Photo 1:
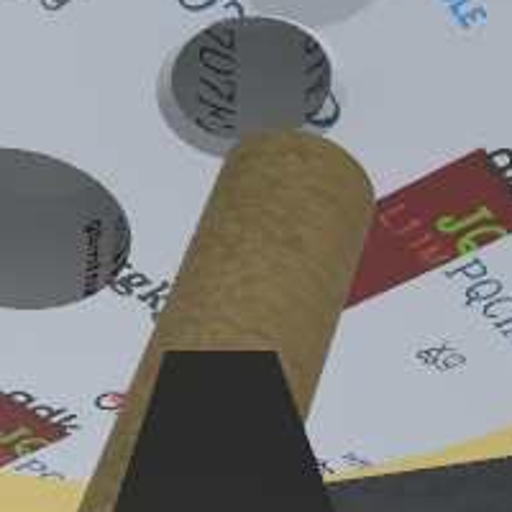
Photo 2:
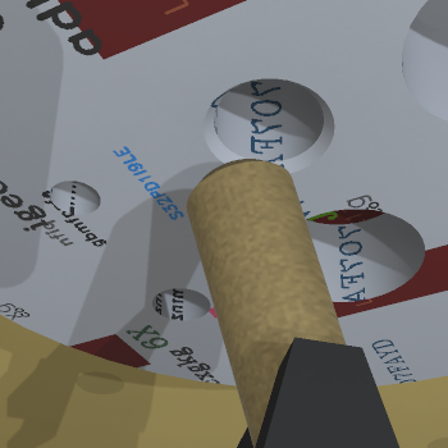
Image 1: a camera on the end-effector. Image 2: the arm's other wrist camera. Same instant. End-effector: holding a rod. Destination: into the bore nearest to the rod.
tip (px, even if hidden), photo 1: [302, 179]
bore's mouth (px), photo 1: [251, 92]
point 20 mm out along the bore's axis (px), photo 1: [251, 240]
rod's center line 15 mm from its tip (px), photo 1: [262, 286]
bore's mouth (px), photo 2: [269, 130]
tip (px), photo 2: [236, 185]
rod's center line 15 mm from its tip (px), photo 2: [263, 274]
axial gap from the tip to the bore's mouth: 11.7 mm
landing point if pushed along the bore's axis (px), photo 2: [236, 123]
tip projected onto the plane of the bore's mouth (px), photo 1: [299, 95]
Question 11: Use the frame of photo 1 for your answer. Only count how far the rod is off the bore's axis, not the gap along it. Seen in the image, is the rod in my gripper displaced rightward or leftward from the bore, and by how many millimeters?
Rightward, 5.1 mm
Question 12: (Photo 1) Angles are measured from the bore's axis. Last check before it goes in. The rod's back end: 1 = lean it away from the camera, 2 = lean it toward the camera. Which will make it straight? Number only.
1
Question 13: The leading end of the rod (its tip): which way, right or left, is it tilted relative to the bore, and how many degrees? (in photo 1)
Right, 16°
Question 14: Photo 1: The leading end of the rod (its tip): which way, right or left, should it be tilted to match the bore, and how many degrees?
Left, 16°
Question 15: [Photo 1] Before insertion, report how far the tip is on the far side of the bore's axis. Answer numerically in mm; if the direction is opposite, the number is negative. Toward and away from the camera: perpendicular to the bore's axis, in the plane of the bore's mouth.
+0.6
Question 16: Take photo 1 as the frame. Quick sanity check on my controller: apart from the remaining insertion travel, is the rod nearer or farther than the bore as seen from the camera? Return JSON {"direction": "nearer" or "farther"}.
{"direction": "farther"}
